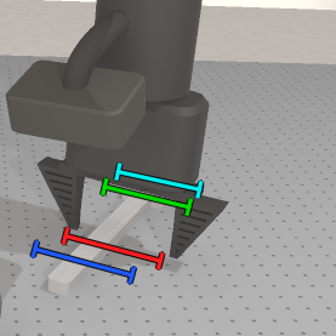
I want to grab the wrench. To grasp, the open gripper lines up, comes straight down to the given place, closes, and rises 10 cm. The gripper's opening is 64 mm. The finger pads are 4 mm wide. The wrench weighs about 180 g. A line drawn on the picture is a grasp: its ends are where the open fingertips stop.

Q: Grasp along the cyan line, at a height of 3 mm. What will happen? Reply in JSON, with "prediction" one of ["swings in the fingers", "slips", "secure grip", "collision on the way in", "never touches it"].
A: {"prediction": "never touches it"}
